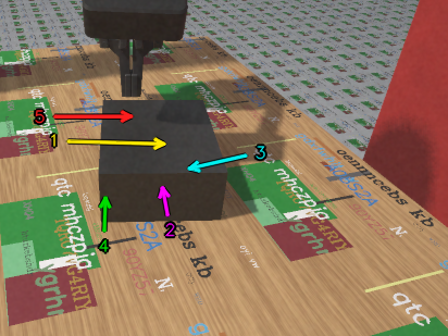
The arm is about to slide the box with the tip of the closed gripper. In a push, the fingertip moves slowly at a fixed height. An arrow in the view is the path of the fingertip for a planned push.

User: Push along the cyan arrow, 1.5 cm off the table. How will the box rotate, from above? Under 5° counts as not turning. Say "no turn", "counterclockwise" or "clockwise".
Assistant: clockwise
